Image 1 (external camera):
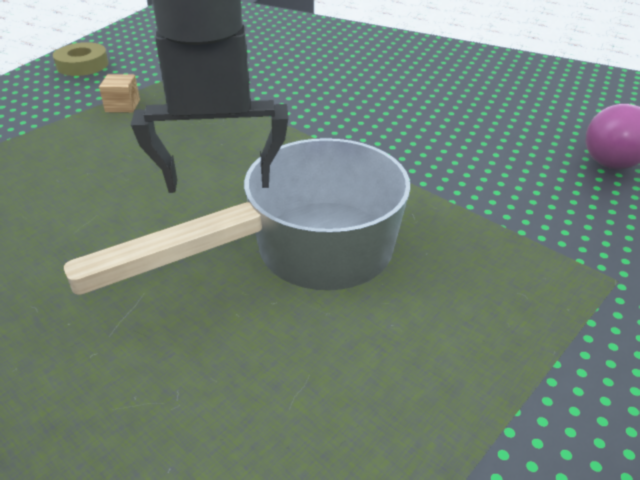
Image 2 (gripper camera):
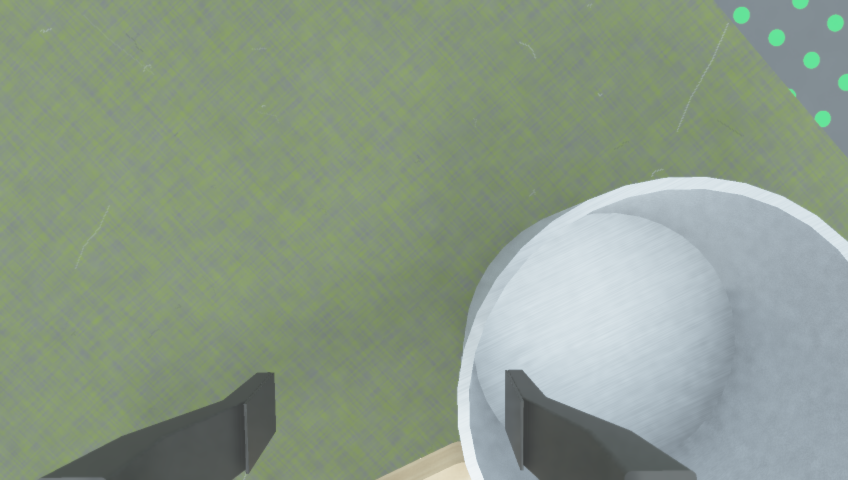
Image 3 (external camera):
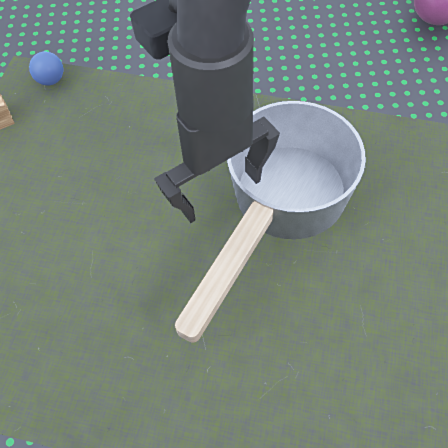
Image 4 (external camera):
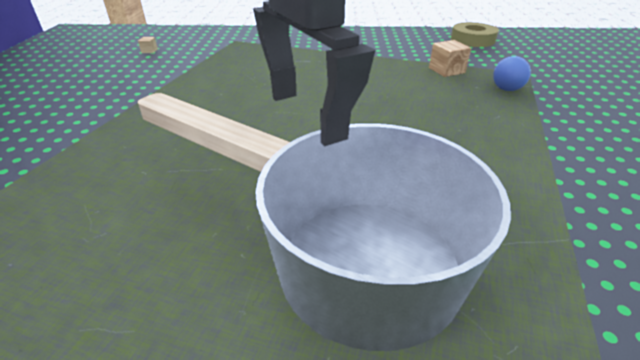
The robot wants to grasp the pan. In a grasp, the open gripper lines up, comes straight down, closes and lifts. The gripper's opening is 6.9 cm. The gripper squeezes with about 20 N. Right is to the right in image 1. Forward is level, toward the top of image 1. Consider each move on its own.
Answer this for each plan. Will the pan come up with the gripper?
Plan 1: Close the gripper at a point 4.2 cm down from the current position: Yes.
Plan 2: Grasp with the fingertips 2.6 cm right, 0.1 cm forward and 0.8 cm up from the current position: No.
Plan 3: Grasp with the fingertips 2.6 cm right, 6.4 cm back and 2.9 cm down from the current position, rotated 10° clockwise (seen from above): No.
